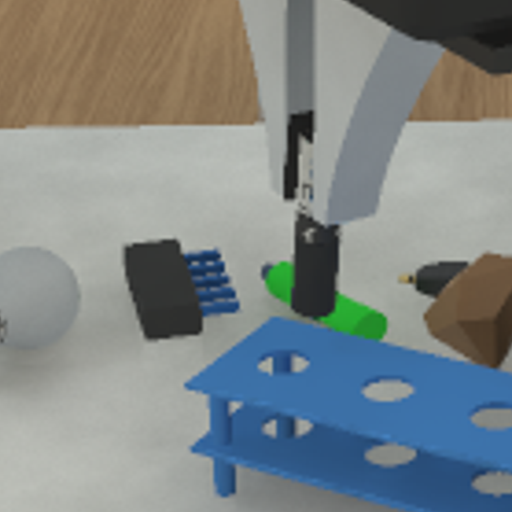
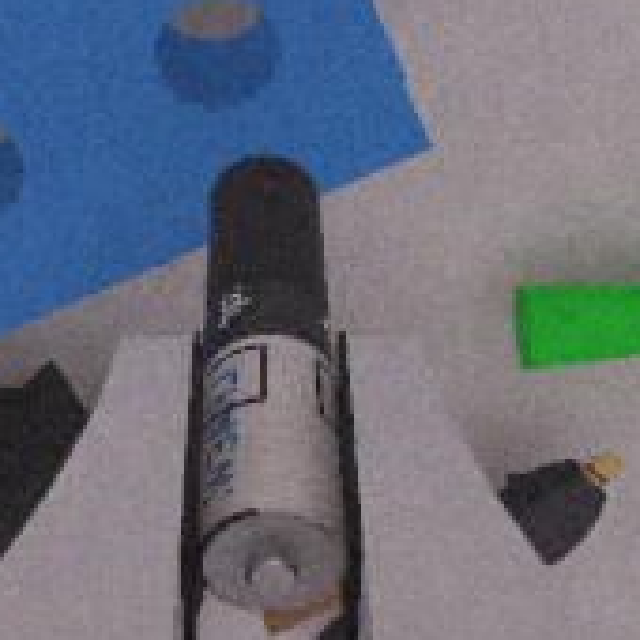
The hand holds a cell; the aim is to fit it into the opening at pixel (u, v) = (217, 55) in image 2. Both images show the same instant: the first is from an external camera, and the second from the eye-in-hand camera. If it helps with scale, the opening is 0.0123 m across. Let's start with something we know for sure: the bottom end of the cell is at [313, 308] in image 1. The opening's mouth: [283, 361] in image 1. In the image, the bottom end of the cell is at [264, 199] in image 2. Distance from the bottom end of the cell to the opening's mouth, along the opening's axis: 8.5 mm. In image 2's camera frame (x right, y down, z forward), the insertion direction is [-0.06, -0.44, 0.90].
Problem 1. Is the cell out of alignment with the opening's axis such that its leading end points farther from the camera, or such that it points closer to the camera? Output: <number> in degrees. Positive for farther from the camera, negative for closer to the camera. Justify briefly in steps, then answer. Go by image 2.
Leading end at [264, 199]
30 mm back along its center line: [269, 421]
If it were straight, that would be at [290, 394]
The difference has a component of 25.9 px farther from the camera
At about 10.56 px/mm, that's 25.9 / 10.56 = 2.5 mm
Its rear end leans asin(2.5 / 30) = 5° that way, so its leading end points closer to the camera
So: -5

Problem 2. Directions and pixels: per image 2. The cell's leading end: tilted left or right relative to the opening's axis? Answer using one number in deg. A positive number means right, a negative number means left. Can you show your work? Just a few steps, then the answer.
Leading end at [264, 199]
30 mm back along its center line: [269, 421]
If it were straight, that would be at [290, 394]
The difference has a component of 23.6 px left
At about 13.12 px/mm, that's 23.6 / 13.12 = 1.8 mm
Its rear end leans asin(1.8 / 30) = 3° that way, so its leading end points right
So: 3

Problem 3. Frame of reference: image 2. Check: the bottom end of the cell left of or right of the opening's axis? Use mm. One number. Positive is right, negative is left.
2.9

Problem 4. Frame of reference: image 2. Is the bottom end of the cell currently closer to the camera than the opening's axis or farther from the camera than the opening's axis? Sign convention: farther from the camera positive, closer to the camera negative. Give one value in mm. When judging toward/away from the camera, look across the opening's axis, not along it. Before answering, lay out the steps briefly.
Image 2: leading end at [264, 199], opening at [217, 55]
Image 1: leading end at [313, 308], opening at [283, 361]
Let g be the gap along the axis, d the offset away from image 2's camera, and s the offset to the right in image 2
s ≈ 2.9 mm
In image 2 it looks 14.0 mm out along the axis: 0.4 g + 0.92 d - 0.02 s = 14.0
In image 1 it looks 11.9 mm out along the axis: 0.88 g + 0.28 d + 0.38 s = 11.9
Solving: g = 8.6 mm, d = 11.5 mm
So: 11.5
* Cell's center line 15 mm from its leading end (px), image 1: [316, 250]
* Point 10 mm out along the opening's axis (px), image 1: [281, 323]
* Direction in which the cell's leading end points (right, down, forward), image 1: [-0.07, 0.92, 0.40]
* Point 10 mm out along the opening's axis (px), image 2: [221, 99]
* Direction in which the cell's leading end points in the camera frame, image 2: [-0.01, -0.51, 0.86]
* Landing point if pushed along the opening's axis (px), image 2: [258, 157]
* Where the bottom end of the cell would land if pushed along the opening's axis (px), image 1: [315, 341]

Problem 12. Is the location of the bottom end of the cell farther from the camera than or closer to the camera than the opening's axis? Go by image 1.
Farther

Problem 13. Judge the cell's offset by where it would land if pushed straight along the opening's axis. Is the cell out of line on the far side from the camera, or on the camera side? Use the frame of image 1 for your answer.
On the far side from the camera, 9.3 mm.
